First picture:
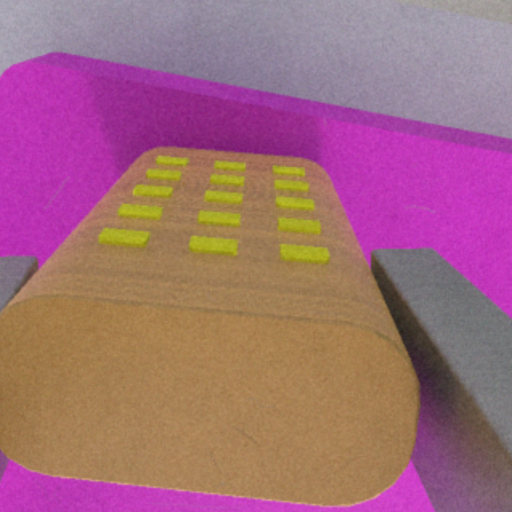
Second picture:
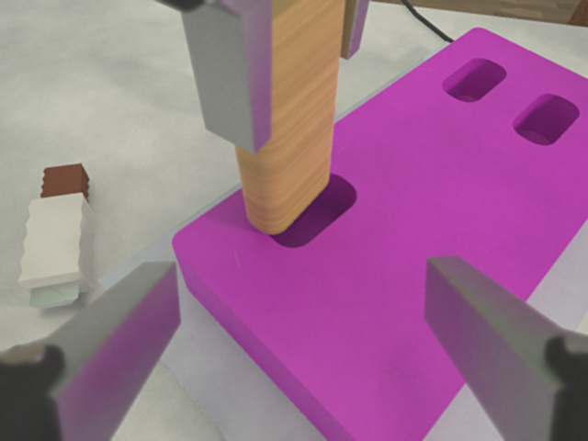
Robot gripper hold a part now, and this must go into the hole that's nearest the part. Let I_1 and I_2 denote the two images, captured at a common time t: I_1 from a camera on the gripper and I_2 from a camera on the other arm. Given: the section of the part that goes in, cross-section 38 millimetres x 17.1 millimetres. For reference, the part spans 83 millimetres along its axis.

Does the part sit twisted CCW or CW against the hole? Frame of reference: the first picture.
It sits twisted 7° CCW.
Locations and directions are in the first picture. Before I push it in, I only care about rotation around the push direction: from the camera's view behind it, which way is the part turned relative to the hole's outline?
Counterclockwise
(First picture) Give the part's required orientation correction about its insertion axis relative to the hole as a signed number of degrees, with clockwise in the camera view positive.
7°
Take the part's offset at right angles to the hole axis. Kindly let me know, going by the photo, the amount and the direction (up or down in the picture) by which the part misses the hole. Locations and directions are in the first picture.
Up, 9.3 mm
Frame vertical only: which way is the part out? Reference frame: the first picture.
Toward the top
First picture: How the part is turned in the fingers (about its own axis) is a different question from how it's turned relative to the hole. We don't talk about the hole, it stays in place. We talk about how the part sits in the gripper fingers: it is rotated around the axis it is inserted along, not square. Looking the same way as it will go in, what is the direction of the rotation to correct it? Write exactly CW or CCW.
CCW
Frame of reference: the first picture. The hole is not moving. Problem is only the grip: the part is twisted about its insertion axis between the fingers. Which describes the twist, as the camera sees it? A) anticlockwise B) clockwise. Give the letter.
B
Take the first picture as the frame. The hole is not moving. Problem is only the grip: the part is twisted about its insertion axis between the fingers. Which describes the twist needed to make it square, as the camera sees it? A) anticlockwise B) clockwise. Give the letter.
A
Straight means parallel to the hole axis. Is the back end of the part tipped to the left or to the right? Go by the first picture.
left
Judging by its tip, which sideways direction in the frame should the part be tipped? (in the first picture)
Left
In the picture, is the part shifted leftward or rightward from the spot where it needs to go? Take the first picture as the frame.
It's shifted leftward.
